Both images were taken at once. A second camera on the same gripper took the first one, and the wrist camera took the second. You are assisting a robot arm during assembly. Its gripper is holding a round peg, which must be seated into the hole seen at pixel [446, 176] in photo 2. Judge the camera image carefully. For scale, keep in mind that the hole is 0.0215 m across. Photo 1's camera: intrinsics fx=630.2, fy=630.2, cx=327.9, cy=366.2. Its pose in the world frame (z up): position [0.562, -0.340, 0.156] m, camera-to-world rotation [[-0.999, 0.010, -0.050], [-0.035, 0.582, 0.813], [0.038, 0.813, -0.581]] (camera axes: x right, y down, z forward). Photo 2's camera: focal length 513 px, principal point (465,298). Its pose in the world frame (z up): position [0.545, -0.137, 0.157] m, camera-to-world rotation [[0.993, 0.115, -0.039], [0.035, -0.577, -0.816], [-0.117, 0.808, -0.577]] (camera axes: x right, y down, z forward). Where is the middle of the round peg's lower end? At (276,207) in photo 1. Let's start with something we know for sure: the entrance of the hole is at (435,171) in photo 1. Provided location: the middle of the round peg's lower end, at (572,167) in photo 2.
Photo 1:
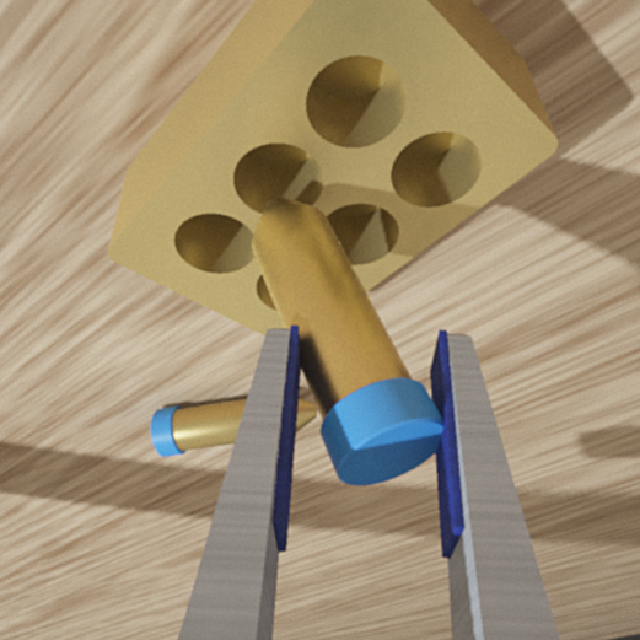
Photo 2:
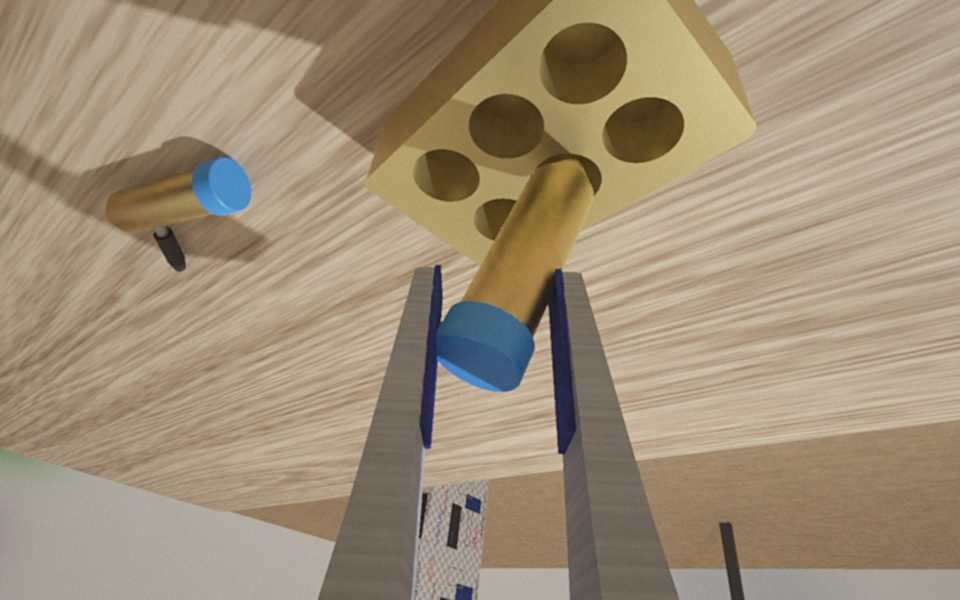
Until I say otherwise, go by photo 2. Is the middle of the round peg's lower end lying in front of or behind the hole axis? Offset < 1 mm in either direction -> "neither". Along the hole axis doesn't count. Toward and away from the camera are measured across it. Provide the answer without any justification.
in front
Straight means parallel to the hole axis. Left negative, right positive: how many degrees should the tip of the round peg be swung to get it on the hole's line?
-18°
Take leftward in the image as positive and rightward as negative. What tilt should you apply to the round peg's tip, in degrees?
18°
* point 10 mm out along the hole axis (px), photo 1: (442,199)
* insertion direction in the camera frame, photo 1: [-0.04, -0.81, 0.58]
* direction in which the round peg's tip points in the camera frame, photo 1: [-0.34, -0.77, 0.55]
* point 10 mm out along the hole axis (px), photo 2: (441,198)
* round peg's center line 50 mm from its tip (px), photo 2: (510,291)
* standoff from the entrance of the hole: 1.1 mm
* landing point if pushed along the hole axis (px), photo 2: (572,164)
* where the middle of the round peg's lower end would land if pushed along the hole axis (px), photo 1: (276,204)
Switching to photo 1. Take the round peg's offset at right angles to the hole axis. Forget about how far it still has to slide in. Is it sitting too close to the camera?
No
